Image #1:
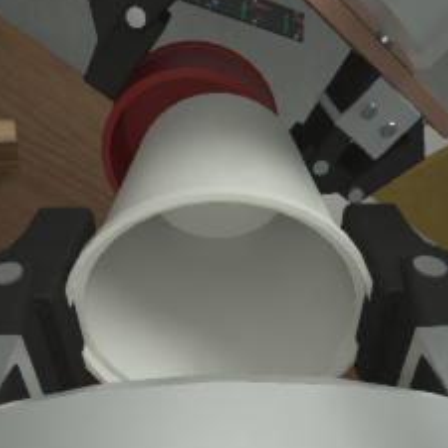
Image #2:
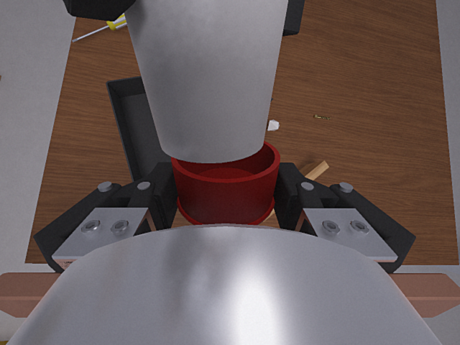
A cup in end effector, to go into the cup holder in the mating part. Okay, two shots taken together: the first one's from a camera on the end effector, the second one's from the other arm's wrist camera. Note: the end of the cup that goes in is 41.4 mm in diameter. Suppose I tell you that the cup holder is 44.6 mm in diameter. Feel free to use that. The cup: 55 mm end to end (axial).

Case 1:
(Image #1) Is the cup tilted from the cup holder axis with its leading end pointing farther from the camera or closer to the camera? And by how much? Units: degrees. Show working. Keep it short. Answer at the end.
If it were straight, the cup would be seen about 26° from end-on
It's seen about 26° from end-on
Its back end leans 26 - 26 = 0°
Answer: 0°

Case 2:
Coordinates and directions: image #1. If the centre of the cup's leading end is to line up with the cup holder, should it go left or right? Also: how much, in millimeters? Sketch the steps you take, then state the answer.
Leading end at [218, 173], cup holder at [193, 161]
Gap along the axis ≈ 7.9 mm
Pushed straight in, it lands at [218, 160]
Its miss has a component of 25.3 px right
Scale that way ≈ 3.68 px/mm
Offset = 25.3 / 3.68 = 6.9 mm
Answer: 6.9 mm left

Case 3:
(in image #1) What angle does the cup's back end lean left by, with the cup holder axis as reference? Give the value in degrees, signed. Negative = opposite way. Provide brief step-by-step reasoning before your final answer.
Leading end at [218, 173]
50 mm back along its center line: [220, 305]
If it were straight, that would be at [220, 305]
The difference has a component of 0.0 px right
At about 5.96 px/mm, that's 0.0 / 5.96 = 0.0 mm
Its back end leans asin(0.0 / 50) = 0° that way
Answer: 0

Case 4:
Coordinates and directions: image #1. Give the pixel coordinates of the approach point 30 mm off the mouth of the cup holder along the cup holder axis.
[187, 218]

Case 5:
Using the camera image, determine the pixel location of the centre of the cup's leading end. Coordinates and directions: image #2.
[213, 138]

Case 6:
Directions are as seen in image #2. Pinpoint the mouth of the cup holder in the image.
[225, 151]

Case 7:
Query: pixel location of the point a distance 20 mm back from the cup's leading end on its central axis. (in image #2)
[210, 84]

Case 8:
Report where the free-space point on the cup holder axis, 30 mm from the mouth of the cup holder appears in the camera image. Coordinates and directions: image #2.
[225, 77]

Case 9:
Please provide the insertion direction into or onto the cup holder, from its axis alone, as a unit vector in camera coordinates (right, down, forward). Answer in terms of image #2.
[0.00, 0.84, 0.54]

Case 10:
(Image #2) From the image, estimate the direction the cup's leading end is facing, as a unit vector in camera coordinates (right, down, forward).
[0.00, 0.84, 0.54]

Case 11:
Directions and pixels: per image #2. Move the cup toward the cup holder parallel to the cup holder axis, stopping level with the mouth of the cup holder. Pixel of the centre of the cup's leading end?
[213, 155]

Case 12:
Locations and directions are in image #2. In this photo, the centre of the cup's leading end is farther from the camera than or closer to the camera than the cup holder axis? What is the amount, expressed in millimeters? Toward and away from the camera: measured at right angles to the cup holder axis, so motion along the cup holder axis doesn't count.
4.2 mm closer

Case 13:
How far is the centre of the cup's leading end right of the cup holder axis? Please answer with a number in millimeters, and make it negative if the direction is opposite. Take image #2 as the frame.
-5.5

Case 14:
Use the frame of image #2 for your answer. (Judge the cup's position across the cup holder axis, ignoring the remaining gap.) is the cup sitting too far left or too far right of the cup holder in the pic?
too far left
